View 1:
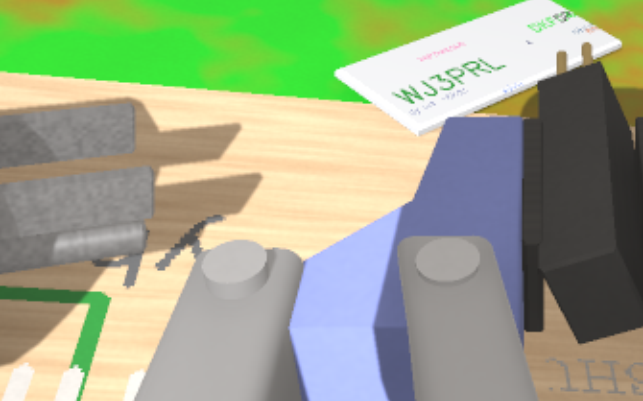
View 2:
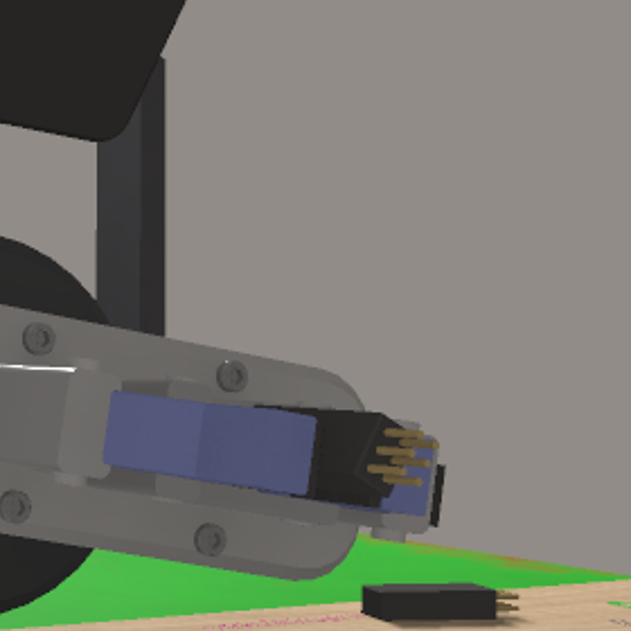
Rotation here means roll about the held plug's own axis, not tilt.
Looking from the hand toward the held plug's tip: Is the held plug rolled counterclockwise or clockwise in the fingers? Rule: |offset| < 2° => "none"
counterclockwise

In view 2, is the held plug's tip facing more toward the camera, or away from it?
toward

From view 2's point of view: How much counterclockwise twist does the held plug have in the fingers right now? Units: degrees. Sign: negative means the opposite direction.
-20.6

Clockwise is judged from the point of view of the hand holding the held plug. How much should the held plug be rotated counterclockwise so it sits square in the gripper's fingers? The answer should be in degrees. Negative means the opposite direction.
-20.6

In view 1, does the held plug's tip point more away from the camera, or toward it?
away
